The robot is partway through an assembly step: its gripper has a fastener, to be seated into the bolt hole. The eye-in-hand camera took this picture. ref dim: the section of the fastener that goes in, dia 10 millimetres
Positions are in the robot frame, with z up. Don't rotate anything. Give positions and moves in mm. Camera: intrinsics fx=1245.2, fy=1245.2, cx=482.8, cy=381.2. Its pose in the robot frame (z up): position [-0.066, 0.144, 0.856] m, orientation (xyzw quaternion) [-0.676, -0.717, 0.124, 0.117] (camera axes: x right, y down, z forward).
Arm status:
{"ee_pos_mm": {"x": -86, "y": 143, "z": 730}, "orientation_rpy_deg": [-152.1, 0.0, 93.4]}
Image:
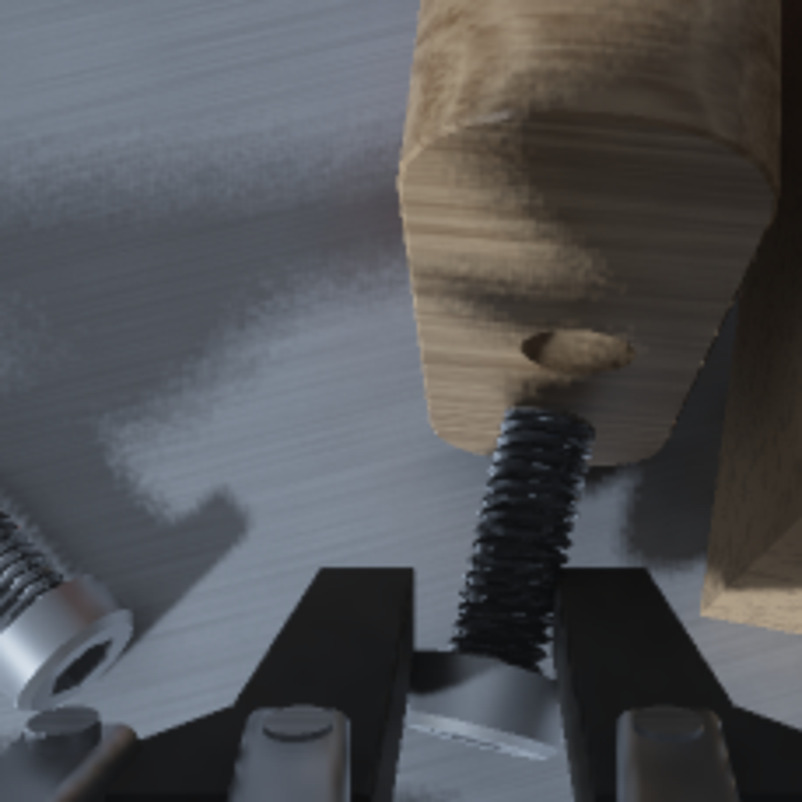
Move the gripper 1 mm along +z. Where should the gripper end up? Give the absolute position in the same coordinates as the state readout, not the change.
{"x": -86, "y": 143, "z": 731}
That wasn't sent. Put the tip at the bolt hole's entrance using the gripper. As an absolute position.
{"x": -87, "y": 145, "z": 747}
